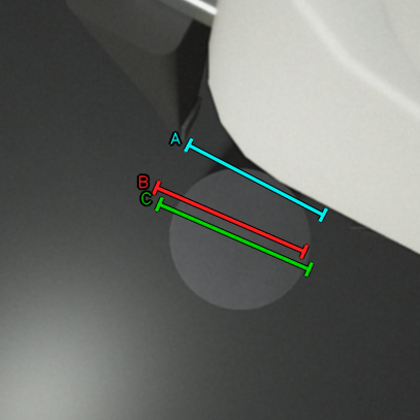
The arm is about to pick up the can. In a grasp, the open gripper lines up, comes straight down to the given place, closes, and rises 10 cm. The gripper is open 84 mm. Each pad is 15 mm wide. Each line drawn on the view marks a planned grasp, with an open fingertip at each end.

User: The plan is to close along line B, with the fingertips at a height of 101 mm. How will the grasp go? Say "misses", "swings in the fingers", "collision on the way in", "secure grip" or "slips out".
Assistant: secure grip
